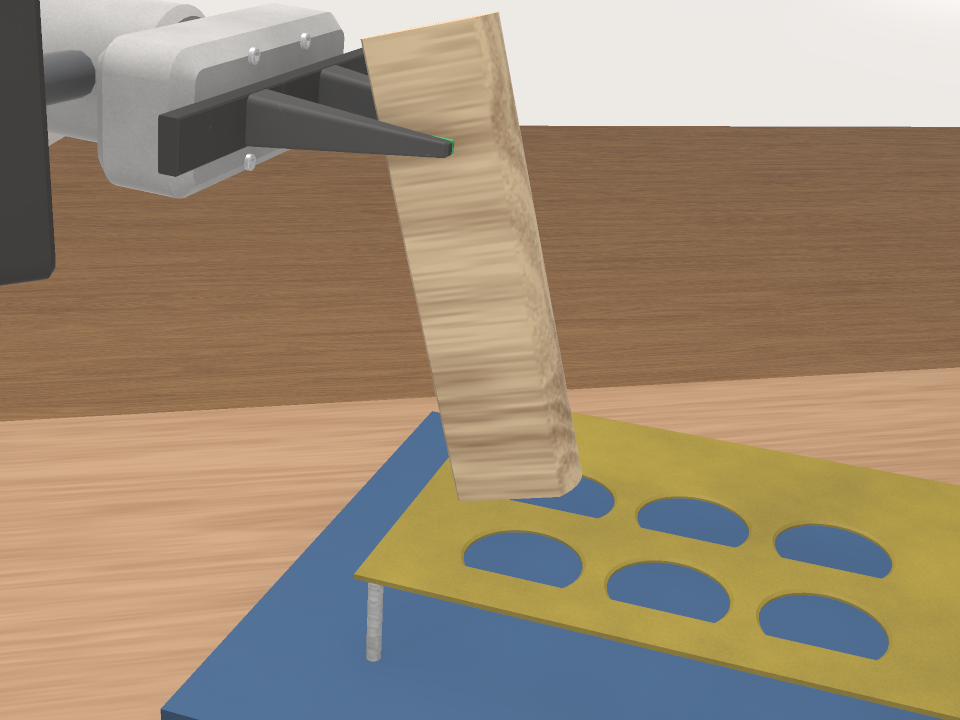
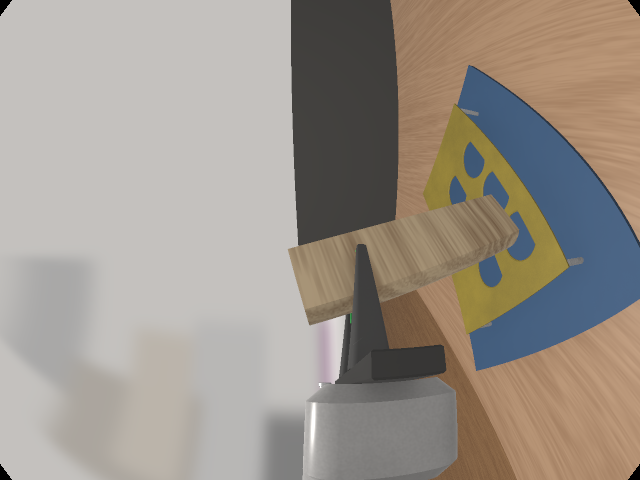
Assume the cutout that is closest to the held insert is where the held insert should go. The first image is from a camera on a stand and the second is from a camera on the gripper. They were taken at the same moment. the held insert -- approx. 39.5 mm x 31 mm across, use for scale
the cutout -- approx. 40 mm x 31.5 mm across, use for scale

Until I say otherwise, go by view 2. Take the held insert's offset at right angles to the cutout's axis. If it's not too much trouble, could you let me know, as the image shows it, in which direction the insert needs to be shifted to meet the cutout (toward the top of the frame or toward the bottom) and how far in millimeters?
Toward the bottom of the frame, 10.6 mm
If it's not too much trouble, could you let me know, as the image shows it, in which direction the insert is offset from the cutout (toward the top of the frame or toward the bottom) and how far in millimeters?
Toward the top of the frame, 10.6 mm
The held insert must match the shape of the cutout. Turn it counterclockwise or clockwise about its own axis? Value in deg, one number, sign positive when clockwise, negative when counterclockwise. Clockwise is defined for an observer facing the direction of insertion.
0.5
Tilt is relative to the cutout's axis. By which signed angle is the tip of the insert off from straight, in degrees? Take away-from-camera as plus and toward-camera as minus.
+8.3°
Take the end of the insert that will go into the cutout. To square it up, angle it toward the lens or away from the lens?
Toward the lens
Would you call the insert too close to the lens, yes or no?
Yes
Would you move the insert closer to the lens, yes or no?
No
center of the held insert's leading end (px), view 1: [519, 483]
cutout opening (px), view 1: [523, 558]
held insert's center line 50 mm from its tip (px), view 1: [489, 331]
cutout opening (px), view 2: [518, 235]
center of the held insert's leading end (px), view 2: [497, 221]
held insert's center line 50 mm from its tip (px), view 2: [447, 240]
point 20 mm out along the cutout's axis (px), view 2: [502, 236]
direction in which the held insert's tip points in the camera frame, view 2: [0.96, -0.26, 0.14]
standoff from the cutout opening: 3.64 cm
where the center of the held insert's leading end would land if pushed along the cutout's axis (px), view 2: [528, 222]
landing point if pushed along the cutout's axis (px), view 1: [511, 583]
